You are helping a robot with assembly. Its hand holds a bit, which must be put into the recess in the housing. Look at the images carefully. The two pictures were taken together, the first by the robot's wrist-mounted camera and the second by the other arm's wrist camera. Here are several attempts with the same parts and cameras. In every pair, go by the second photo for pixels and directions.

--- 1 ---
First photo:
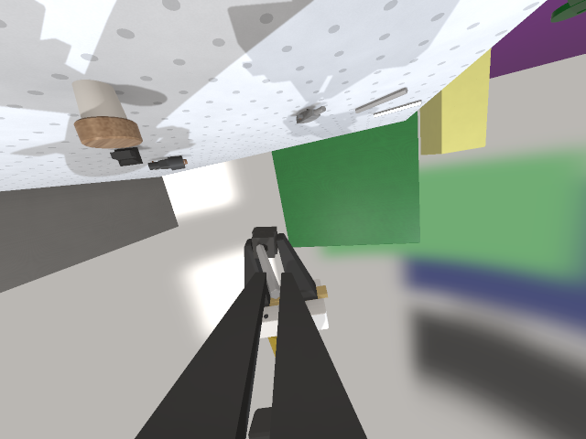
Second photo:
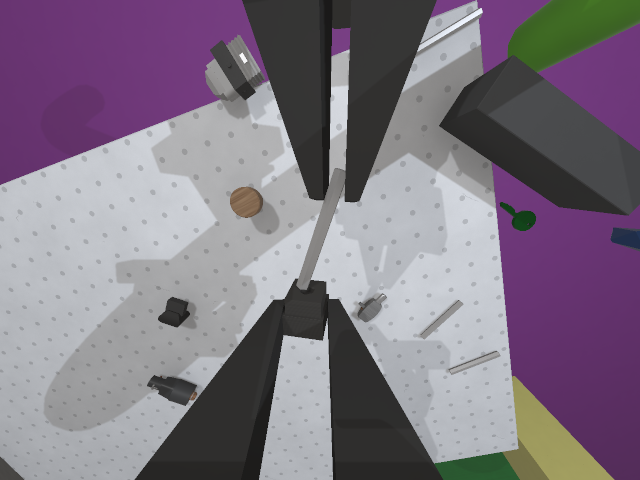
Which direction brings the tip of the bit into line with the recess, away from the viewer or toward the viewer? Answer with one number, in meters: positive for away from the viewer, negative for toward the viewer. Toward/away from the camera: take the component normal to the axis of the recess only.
-0.0018
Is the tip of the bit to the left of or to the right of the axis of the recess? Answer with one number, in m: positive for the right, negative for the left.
-0.0028
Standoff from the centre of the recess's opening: 0.0010 m

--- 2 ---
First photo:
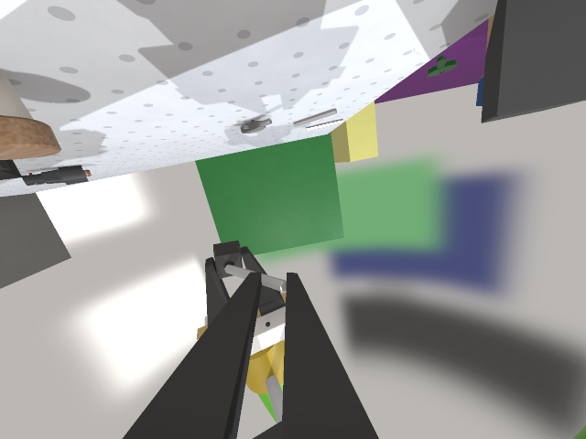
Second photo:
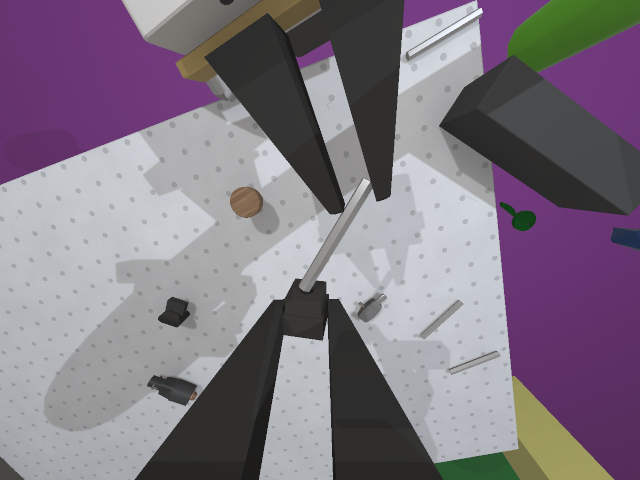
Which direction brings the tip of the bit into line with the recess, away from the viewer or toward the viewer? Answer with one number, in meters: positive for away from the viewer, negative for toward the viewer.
+0.0013
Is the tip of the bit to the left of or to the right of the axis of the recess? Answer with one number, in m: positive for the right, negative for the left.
-0.0018
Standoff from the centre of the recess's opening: 0.0017 m

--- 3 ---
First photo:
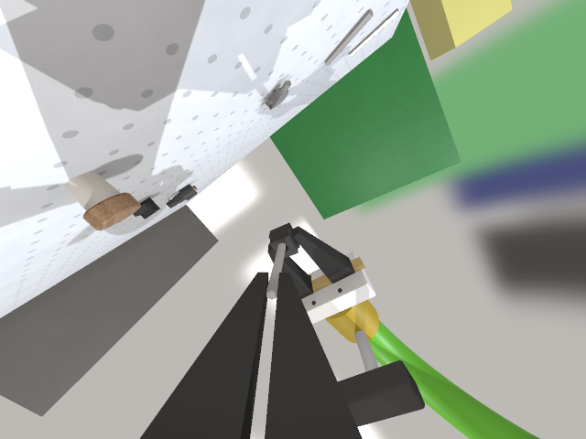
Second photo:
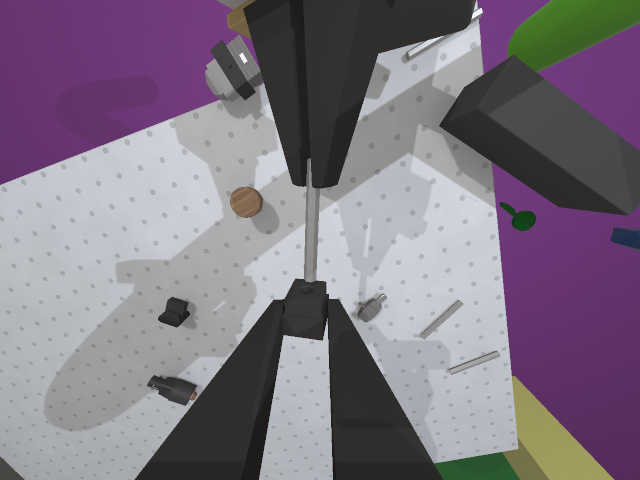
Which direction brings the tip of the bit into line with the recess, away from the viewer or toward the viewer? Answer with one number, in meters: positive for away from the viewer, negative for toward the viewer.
-0.0048
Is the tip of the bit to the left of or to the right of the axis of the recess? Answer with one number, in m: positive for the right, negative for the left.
+0.0019
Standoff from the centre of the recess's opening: 0.0032 m

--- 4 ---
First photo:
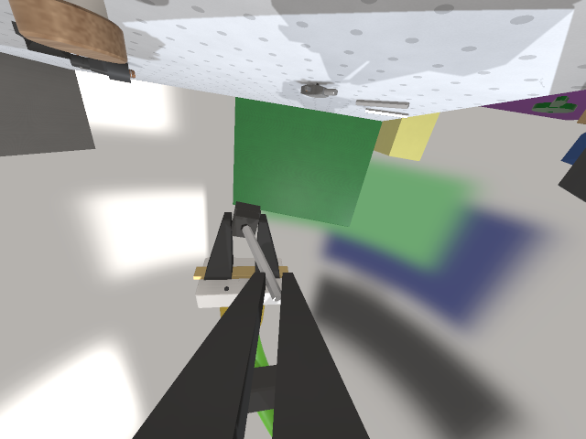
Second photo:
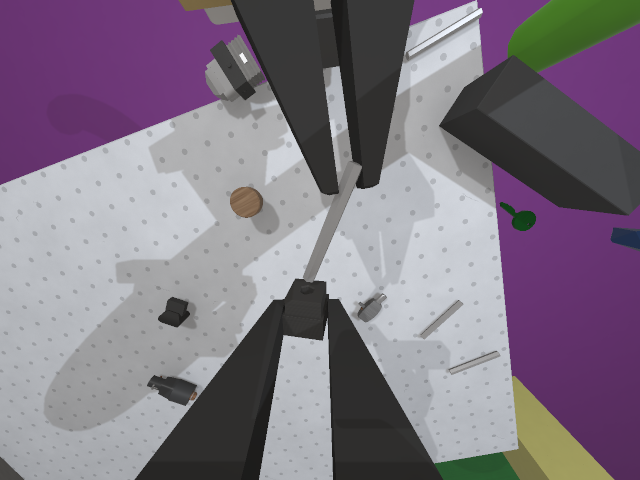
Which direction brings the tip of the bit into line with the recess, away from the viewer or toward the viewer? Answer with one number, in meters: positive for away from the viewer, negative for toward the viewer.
-0.0032
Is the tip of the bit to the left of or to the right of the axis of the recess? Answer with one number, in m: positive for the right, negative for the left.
+0.0010
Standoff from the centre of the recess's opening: 0.0053 m
